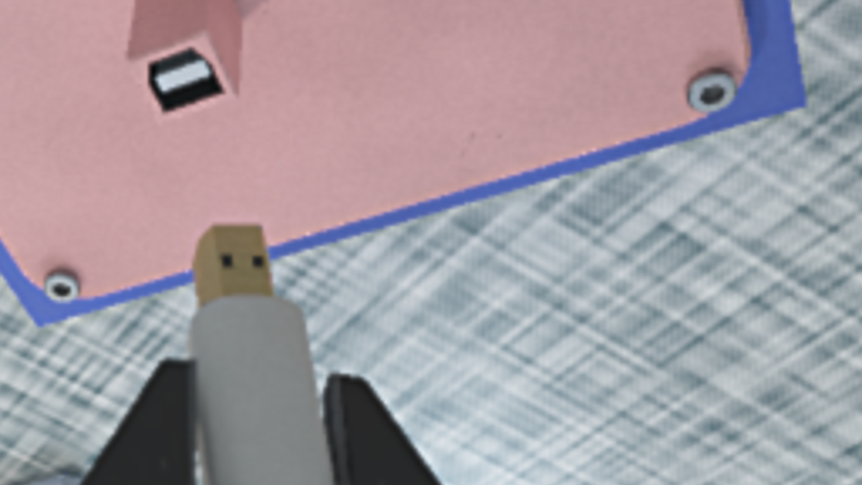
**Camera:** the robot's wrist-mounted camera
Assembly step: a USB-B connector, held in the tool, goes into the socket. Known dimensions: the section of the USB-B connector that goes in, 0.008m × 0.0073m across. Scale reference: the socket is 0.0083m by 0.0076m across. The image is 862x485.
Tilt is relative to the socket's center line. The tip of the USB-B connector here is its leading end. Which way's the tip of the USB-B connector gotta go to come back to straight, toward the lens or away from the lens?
Away

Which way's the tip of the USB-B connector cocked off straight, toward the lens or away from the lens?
Toward

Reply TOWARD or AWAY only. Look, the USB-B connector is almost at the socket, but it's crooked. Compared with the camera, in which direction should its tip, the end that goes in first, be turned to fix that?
AWAY

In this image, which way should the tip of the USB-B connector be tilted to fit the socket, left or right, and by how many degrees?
Right, 9 degrees

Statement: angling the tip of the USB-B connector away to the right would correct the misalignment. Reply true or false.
true

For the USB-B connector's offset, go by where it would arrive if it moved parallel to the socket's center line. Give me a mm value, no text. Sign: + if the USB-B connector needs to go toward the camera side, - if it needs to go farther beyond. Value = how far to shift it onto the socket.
7

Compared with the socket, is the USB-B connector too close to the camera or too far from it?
Too far

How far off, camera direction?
7 mm too far from the camera.

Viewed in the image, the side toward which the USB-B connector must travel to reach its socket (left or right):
Left

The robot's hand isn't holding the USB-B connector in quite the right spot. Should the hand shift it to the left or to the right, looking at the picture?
It should shift it to the left.

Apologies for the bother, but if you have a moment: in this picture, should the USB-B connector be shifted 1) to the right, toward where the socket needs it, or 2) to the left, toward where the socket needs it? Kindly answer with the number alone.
2

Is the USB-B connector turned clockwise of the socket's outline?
Yes.
